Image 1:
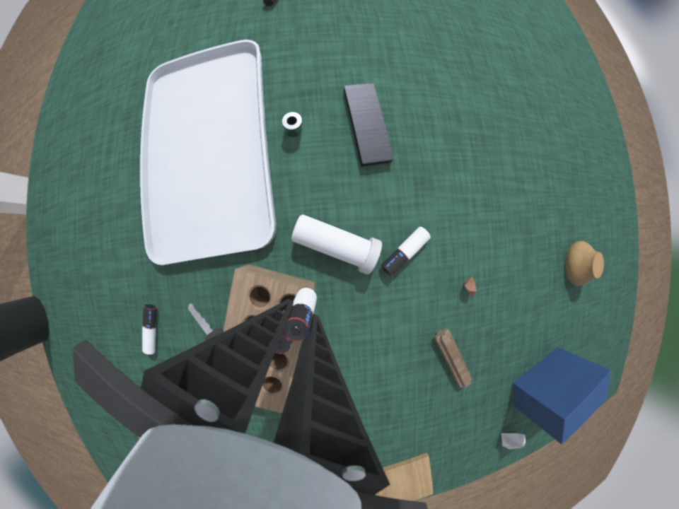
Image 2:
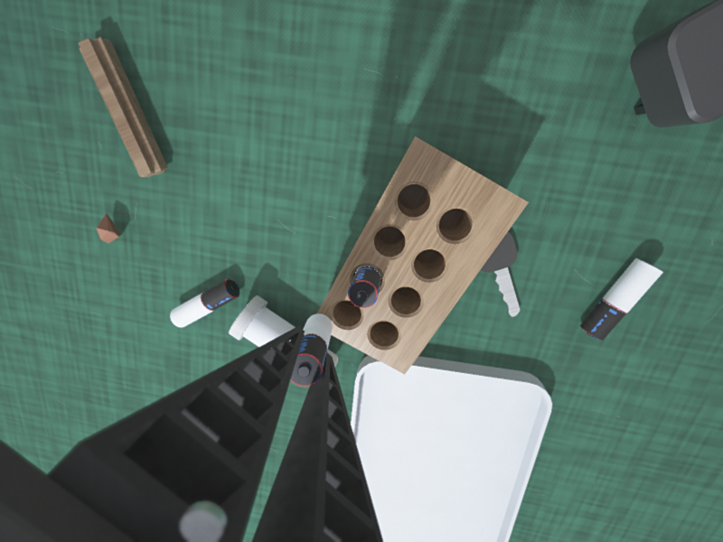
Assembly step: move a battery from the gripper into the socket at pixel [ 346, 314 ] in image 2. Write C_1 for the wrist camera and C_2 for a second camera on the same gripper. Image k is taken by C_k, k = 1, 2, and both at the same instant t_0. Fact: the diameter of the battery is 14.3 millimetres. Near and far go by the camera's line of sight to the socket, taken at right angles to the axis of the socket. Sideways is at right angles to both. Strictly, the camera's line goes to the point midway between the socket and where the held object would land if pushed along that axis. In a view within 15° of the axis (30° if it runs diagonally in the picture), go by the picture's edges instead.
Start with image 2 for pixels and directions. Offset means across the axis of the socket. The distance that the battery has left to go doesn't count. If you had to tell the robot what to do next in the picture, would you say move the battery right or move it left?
I'd say move it right.
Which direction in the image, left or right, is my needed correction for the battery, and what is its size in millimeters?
Right, 11.1 mm
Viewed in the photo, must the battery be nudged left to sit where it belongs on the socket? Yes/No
No
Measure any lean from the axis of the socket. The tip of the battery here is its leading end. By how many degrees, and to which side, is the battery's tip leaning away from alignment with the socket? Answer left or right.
3.6 degrees, left
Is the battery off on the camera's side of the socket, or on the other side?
the other side
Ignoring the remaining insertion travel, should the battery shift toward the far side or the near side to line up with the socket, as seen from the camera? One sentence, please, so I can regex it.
It should shift toward the near side.
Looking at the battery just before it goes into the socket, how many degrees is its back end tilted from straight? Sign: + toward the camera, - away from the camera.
+9.2°
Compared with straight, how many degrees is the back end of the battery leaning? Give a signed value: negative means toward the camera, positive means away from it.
-9.2°
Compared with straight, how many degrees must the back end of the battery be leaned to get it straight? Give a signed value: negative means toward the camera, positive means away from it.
+9.2°
